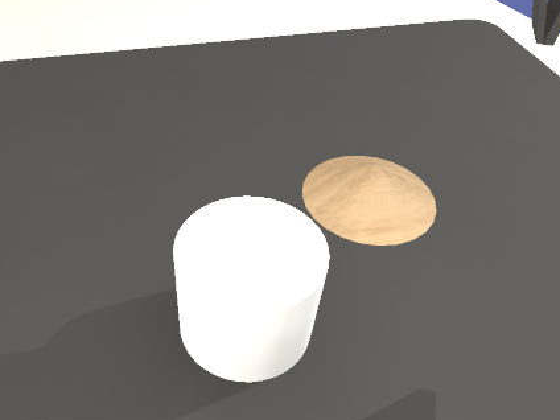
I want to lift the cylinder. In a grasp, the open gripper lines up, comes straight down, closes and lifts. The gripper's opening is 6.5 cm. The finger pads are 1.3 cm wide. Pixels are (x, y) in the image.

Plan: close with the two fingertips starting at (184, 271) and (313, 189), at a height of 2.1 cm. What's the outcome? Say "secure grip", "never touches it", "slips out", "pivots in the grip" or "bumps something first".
bumps something first
